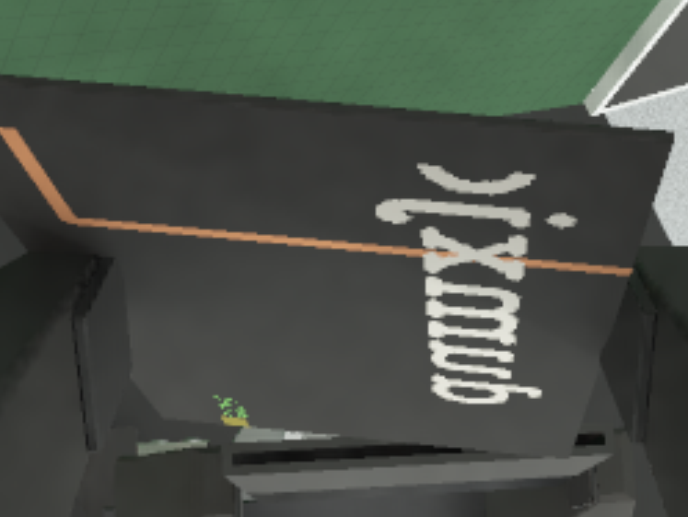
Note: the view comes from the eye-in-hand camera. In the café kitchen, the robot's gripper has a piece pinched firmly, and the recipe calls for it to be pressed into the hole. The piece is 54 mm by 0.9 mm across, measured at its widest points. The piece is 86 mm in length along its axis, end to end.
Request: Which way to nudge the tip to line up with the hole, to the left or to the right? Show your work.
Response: Tip at [364, 435], hole at [419, 448]
Gap along the axis ≈ 19.1 mm
Pushed straight in, it lands at [365, 451]
Its miss has a component of 54.3 px to the left
Scale that way ≈ 6.81 px/mm
Offset = 54.3 / 6.81 = 8.0 mm
Answer: right

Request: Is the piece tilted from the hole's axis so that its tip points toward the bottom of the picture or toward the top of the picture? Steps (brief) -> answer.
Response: Tip at [364, 435]
50 mm back along its center line: [326, 296]
If it were straight, that would be at [360, 371]
The difference has a component of 75.8 px toward the top of the picture
At about 10.46 px/mm, that's 75.8 / 10.46 = 7.2 mm
Its rear end leans asin(7.2 / 50) = 8° that way, so its tip points toward the bottom of the picture
Answer: down

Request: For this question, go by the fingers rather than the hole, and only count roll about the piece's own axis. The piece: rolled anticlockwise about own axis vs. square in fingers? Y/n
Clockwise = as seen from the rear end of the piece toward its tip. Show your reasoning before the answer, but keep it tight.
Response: Across its tip, its midline runs from [174, 416] to [558, 455]
Square in the fingers, that would run from [171, 442] to [558, 429]
So it's rolled about 8° clockwise
Answer: no

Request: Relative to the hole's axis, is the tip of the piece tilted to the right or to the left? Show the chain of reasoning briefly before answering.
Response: Tip at [364, 435]
50 mm back along its center line: [326, 296]
If it were straight, that would be at [360, 371]
The difference has a component of 35.7 px to the left
At about 10.69 px/mm, that's 35.7 / 10.69 = 3.3 mm
Its rear end leans asin(3.3 / 50) = 4° that way, so its tip points to the right
Answer: right

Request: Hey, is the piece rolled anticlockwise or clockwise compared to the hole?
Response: clockwise

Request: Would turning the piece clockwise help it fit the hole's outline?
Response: No.

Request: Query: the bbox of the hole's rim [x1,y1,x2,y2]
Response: [235, 432, 601, 465]

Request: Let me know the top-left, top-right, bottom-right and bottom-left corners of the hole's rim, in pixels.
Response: [235, 452], [600, 432], [601, 444], [235, 465]

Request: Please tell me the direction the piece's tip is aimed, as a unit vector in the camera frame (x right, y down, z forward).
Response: [0.03, 0.34, 0.94]

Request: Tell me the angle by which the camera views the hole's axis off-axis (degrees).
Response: 7

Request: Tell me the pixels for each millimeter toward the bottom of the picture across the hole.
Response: 6.8
